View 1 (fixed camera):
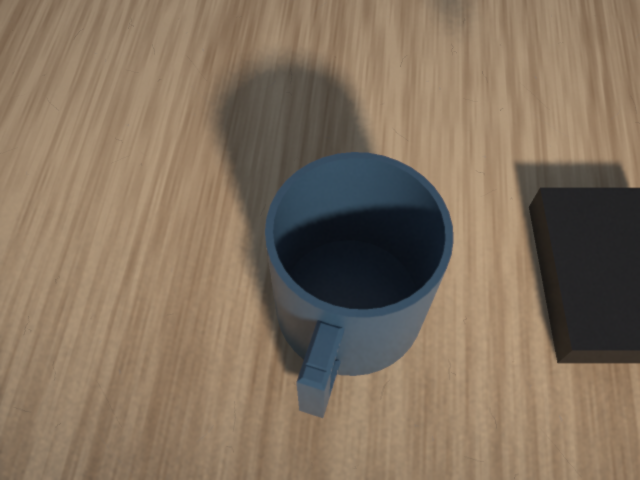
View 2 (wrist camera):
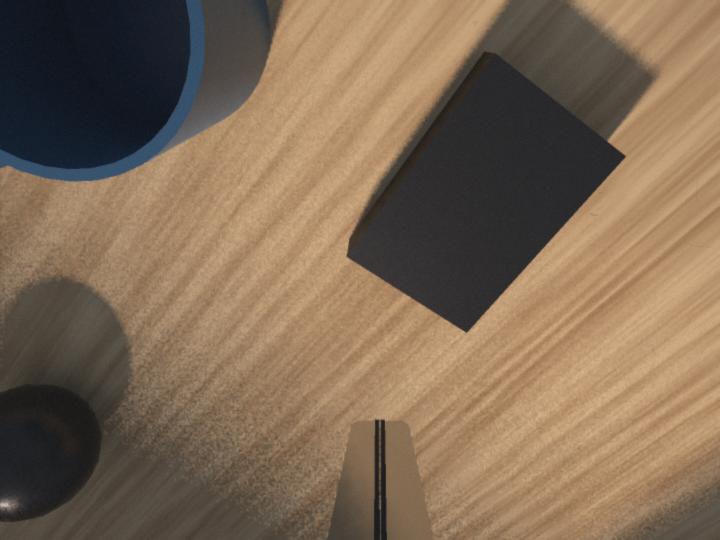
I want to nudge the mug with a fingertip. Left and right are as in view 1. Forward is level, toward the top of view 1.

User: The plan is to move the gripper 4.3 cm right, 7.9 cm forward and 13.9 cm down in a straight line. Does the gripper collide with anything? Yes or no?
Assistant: Yes
